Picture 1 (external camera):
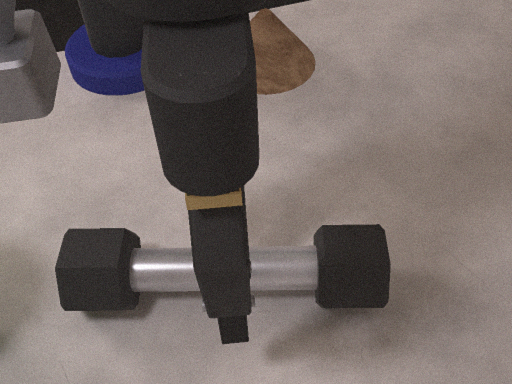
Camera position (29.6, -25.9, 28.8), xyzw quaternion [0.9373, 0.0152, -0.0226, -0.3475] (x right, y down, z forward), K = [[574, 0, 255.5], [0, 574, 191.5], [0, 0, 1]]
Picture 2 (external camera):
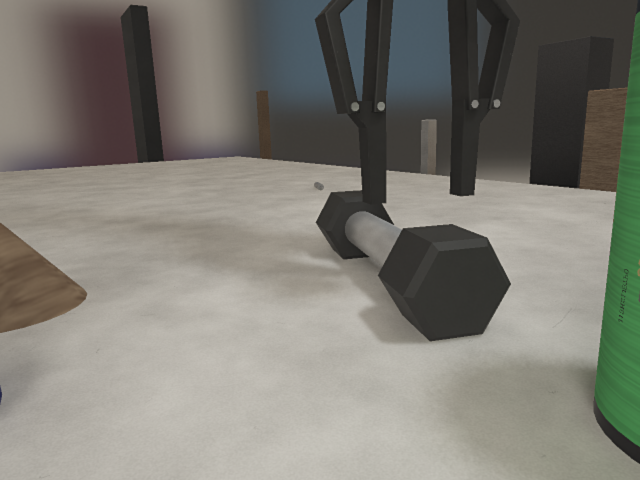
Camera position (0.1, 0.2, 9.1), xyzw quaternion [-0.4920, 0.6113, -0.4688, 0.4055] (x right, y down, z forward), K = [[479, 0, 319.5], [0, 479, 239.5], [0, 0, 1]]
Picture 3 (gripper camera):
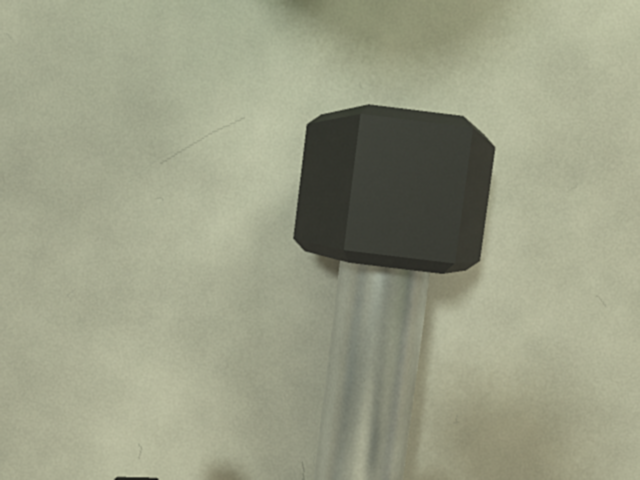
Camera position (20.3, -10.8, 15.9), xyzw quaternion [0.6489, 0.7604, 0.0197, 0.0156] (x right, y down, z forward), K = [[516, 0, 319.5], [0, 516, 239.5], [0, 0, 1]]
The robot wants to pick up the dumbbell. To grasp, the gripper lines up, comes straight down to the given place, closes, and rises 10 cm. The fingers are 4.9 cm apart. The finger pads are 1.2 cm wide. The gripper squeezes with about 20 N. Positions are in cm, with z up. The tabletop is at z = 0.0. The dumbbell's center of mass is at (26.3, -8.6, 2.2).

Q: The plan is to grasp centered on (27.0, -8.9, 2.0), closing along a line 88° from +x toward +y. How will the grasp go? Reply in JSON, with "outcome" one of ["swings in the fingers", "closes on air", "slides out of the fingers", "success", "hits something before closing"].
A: {"outcome": "success"}
